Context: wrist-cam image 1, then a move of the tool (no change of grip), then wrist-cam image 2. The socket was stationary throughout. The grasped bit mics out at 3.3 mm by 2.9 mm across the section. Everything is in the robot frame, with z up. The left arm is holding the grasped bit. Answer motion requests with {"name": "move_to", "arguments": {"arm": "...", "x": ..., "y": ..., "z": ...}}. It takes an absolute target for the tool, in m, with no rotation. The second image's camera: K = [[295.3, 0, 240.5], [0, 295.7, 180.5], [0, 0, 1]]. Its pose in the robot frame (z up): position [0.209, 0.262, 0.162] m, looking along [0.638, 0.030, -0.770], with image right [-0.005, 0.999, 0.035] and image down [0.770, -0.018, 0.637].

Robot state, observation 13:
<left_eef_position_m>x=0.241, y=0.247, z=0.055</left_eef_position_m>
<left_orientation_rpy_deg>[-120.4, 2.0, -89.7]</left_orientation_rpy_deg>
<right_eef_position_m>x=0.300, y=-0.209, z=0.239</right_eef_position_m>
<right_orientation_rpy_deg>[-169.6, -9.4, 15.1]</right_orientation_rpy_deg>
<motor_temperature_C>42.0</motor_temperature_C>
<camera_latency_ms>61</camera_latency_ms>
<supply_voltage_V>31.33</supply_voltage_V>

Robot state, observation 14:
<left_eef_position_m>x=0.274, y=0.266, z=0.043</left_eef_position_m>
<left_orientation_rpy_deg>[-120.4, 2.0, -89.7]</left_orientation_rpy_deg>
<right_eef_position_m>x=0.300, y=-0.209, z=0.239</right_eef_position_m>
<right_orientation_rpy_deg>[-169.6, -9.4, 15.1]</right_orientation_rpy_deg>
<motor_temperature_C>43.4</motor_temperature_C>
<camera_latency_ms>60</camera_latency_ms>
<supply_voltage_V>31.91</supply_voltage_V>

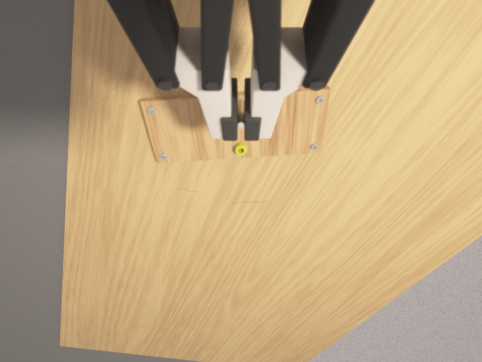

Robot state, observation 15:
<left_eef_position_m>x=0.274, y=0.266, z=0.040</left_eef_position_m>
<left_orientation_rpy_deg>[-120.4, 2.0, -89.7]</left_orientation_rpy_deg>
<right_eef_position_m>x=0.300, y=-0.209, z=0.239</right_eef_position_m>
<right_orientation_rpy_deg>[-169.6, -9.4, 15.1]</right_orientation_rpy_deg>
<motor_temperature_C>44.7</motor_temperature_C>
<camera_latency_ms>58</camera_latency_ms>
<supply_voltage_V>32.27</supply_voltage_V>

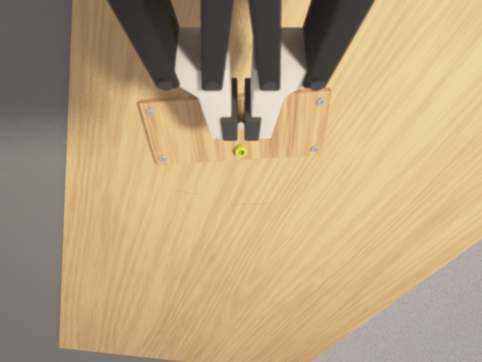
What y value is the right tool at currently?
-0.209 m

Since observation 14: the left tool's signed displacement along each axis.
x=0.000, y=0.000, z=-0.003

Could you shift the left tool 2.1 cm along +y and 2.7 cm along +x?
{"name": "move_to", "arguments": {"arm": "left", "x": 0.301, "y": 0.287, "z": 0.040}}
